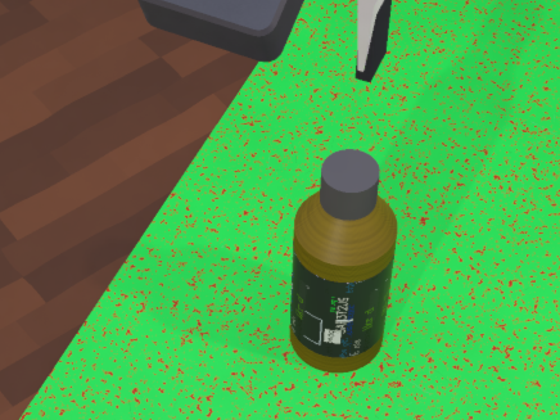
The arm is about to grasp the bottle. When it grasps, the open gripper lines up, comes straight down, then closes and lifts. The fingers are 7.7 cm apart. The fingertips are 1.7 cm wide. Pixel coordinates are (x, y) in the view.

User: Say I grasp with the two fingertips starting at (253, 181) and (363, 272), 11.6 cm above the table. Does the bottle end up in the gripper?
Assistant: No.
